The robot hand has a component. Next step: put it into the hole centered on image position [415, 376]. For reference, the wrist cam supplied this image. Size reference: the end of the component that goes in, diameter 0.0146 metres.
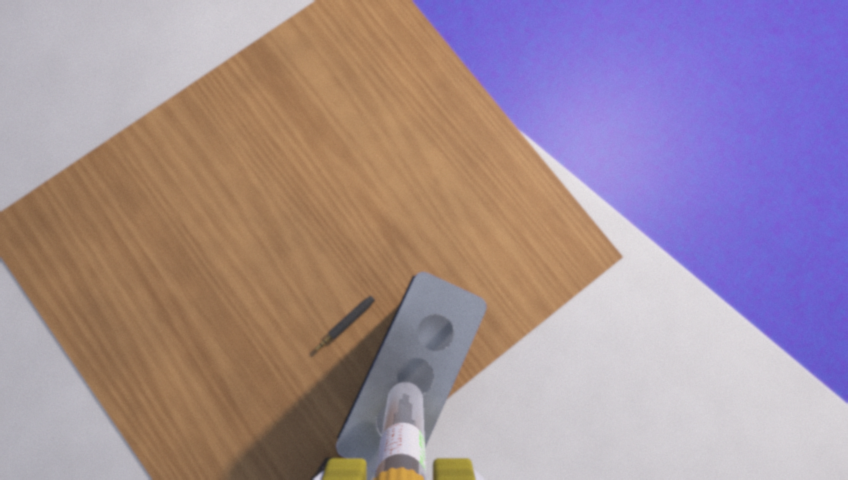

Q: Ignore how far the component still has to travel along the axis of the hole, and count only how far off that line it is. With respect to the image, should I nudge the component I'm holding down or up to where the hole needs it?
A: up
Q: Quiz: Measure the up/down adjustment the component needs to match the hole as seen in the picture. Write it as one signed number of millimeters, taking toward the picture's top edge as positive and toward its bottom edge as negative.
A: +8.6 mm
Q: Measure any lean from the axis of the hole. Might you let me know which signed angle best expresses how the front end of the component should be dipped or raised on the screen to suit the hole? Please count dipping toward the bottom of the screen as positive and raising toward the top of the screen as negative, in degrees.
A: +11°
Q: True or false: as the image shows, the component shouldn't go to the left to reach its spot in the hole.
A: True
